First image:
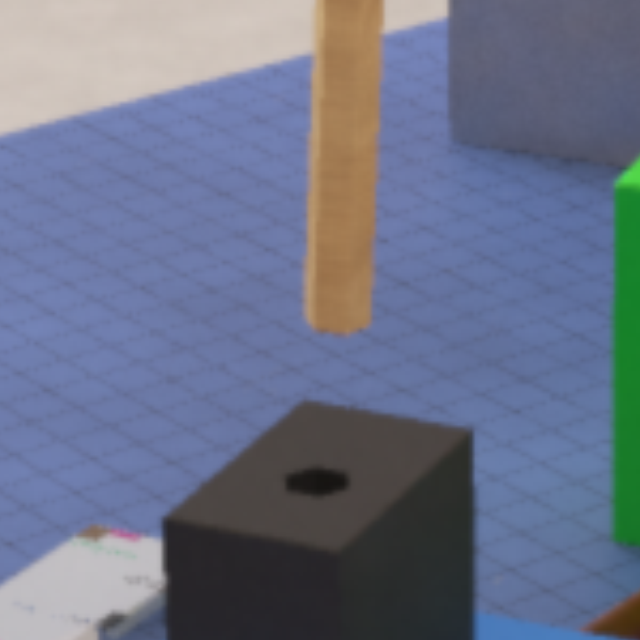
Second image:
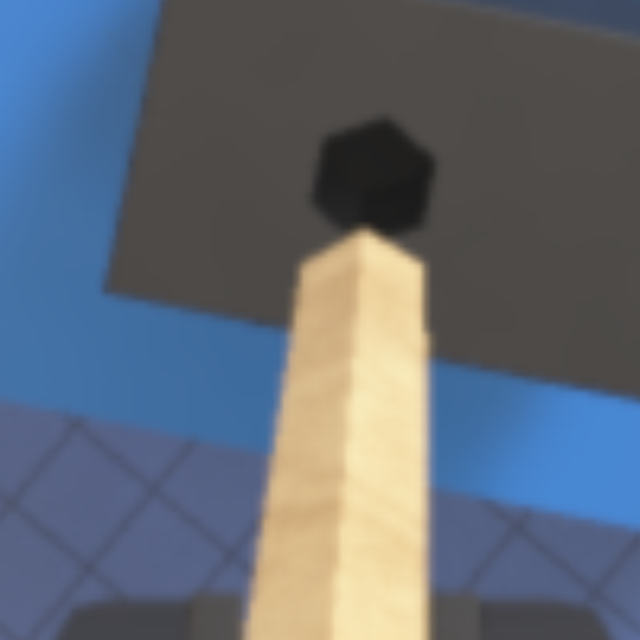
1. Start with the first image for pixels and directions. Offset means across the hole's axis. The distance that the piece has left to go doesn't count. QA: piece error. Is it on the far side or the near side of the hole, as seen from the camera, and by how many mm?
Near side, 2 mm

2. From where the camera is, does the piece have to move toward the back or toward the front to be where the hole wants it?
back

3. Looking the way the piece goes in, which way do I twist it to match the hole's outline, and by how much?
Clockwise, 11°

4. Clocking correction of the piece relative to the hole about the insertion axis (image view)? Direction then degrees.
CW 11 deg

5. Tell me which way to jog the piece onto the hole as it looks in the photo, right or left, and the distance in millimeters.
Left, 3 millimeters

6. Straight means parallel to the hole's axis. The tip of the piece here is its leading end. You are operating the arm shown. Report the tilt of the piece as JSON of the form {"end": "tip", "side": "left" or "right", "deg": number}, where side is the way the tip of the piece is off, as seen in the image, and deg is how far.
{"end": "tip", "side": "left", "deg": 3}

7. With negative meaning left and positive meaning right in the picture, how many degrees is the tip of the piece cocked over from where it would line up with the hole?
-3°

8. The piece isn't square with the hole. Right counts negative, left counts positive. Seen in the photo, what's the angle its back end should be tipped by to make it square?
3°

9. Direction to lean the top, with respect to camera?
Away from the camera.

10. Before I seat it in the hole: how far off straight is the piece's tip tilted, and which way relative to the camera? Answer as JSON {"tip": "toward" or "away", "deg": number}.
{"tip": "away", "deg": 2}

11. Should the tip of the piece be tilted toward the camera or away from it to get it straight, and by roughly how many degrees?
Toward the camera, 2°
